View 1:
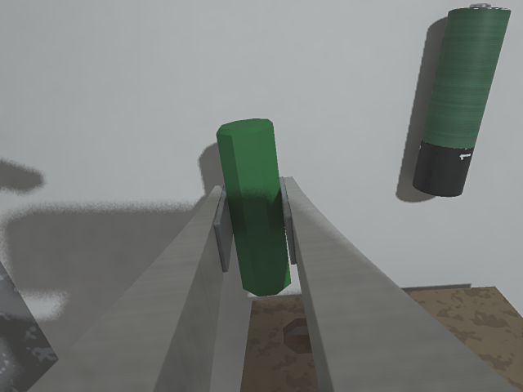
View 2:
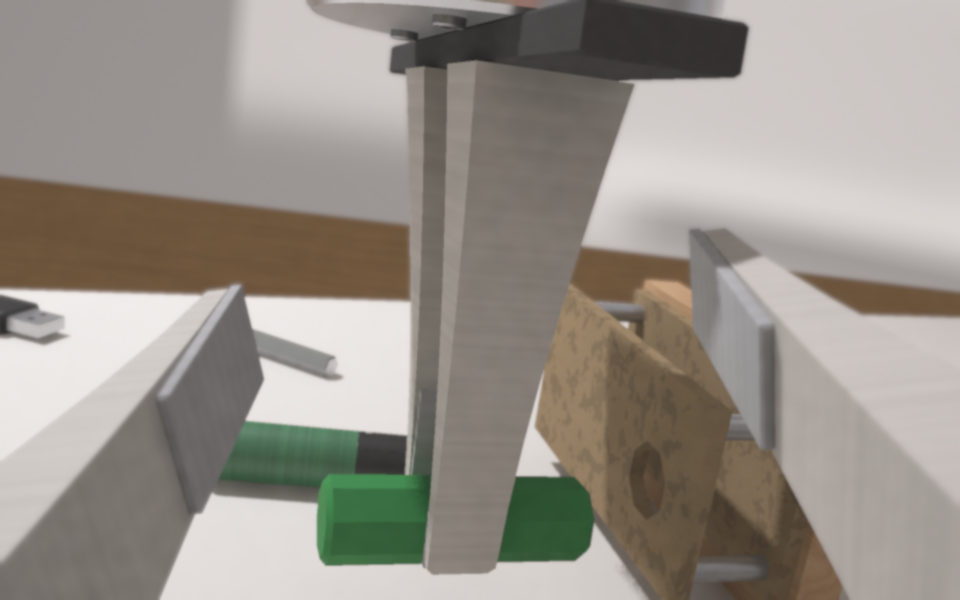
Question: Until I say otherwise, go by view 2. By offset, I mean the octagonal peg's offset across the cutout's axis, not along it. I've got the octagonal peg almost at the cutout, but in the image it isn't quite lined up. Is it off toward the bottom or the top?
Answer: bottom

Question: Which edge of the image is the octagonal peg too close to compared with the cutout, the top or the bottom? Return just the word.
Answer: bottom

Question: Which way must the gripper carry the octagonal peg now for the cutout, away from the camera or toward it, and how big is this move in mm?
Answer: Away from the camera, 7.6 mm.

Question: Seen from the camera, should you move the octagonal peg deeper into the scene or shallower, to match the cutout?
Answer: Deeper
